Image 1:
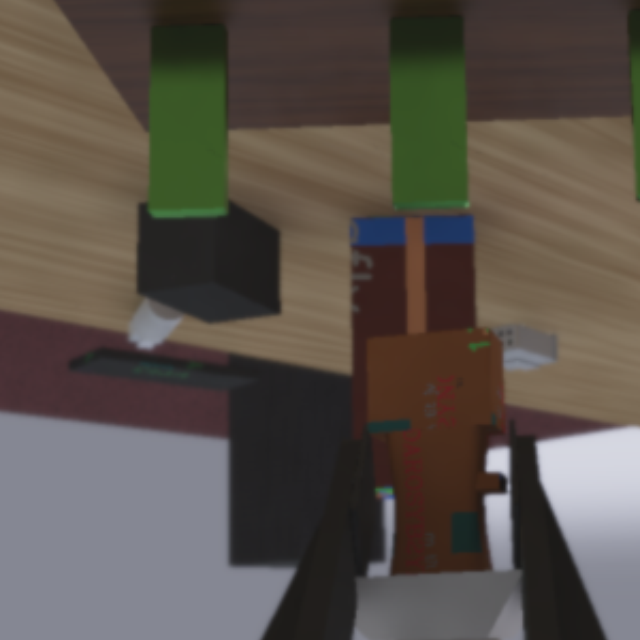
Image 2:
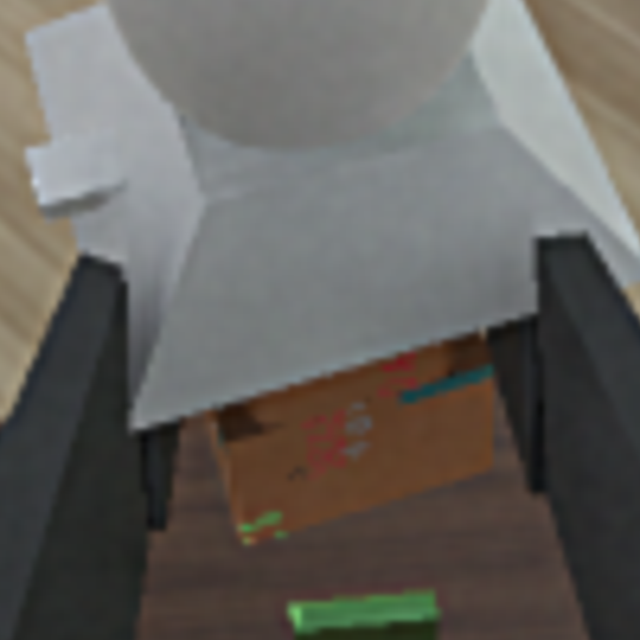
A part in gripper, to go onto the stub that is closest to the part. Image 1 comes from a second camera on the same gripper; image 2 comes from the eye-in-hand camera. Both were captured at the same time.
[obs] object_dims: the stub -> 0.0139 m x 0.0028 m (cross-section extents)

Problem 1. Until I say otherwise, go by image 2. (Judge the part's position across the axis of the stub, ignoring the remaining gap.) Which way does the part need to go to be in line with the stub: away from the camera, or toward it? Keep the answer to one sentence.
It needs to go toward the camera.

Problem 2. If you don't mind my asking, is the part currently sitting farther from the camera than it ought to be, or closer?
farther

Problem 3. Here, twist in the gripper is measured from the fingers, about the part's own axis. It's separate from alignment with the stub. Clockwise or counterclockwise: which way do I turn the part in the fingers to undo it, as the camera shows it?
clockwise

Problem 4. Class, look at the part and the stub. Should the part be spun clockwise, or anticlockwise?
clockwise
